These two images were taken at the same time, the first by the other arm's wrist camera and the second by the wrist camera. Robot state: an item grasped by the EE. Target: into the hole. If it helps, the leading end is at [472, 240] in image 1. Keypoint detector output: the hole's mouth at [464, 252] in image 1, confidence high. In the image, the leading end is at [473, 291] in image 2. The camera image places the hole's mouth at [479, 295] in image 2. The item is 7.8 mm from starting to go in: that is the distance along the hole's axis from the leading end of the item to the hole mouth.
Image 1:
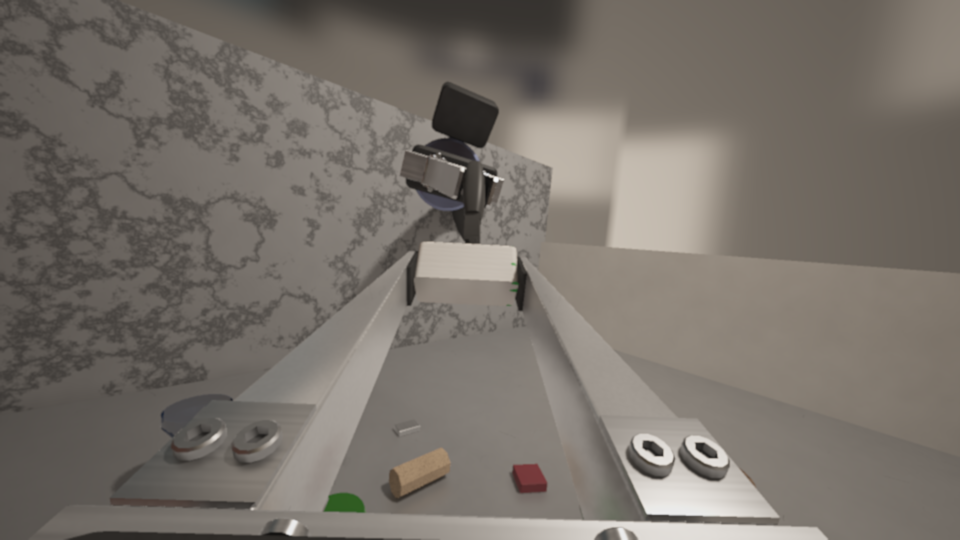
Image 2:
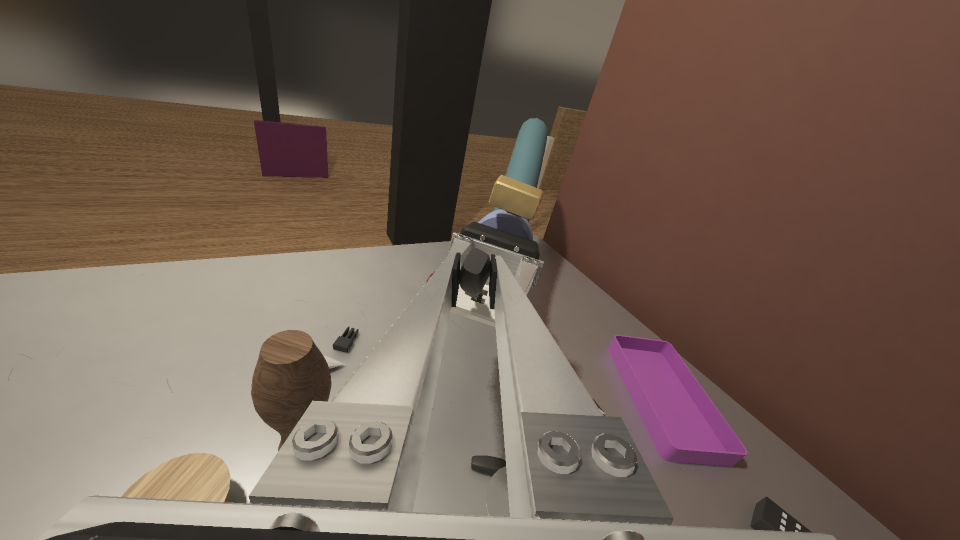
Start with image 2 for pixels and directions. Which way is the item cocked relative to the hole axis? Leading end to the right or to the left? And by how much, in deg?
0.0°
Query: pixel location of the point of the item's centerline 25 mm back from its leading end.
[474, 280]
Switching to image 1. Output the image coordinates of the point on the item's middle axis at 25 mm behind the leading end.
[473, 205]
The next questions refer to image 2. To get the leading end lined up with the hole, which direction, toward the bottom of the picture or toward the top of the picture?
Down
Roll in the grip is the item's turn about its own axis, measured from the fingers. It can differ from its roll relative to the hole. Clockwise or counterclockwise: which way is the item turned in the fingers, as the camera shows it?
clockwise
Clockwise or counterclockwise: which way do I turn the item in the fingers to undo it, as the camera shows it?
counterclockwise
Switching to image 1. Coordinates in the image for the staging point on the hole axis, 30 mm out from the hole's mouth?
[466, 208]
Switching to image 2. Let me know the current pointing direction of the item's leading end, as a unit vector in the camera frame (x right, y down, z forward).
[-0.02, 0.29, 0.96]
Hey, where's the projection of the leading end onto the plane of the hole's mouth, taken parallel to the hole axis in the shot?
[473, 294]
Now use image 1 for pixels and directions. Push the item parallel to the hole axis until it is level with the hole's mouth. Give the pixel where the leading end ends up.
[471, 253]
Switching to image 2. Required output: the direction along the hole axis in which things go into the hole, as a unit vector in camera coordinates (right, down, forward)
[-0.02, 0.29, 0.96]
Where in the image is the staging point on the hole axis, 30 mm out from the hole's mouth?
[481, 284]
